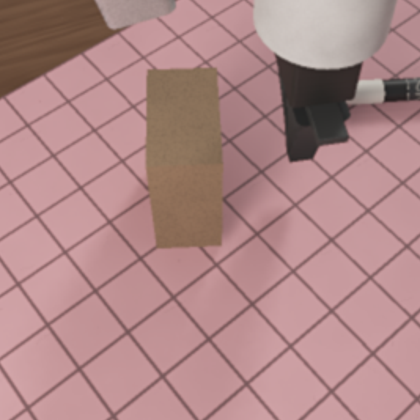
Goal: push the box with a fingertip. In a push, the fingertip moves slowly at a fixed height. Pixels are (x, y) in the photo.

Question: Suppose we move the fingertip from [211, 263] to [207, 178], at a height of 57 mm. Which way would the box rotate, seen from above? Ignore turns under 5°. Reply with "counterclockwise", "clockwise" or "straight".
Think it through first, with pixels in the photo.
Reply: In the photo, it goes mostly up.
The center of mass is at [185, 161]. Projected to the push's height, it's at [185, 149].
The push's line passes right of the center of mass.
Pushing up, right of the center of mass, turns it counterclockwise.
Answer: counterclockwise
